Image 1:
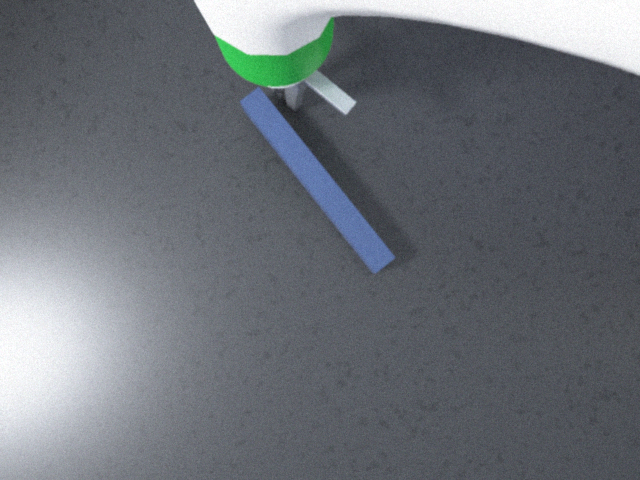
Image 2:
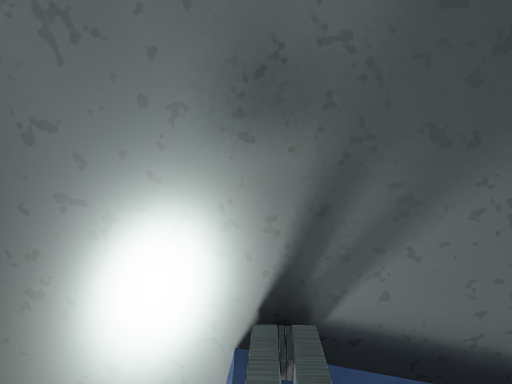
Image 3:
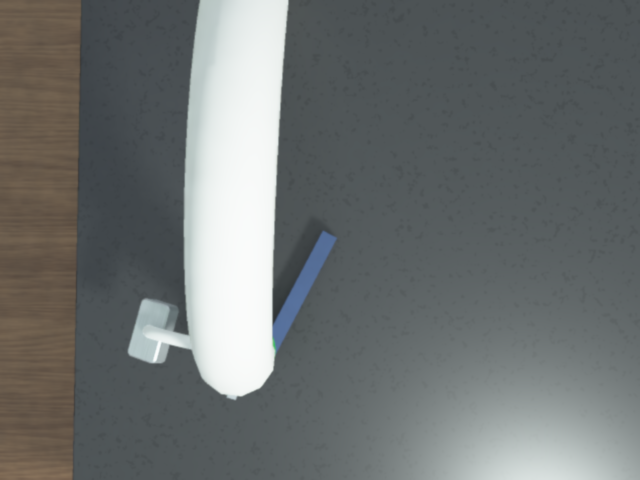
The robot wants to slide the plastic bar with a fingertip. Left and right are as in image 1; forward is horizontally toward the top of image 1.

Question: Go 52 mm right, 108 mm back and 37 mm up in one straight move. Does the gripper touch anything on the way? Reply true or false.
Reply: true
